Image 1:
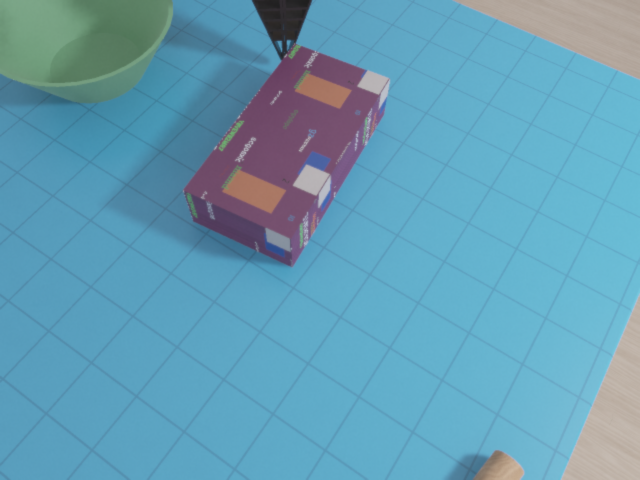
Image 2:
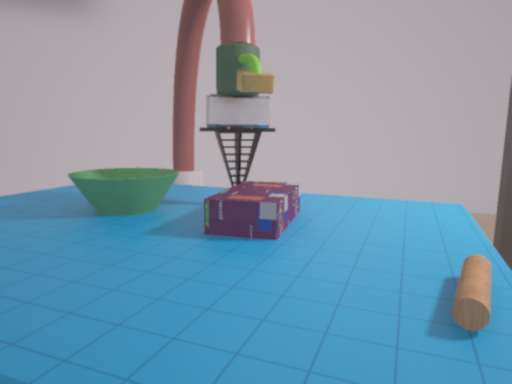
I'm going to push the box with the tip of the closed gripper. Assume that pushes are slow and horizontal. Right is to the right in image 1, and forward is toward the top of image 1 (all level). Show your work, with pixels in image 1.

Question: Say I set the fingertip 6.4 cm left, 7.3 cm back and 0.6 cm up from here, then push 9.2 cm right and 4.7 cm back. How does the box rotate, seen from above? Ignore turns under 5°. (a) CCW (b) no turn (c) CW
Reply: Center of mass: (293, 148)
Path: (198, 118) to (318, 168)
Looking along the push, its line passes 0.7 cm right of the center of mass.
Pushing on the right turns it counterclockwise.
Answer: a
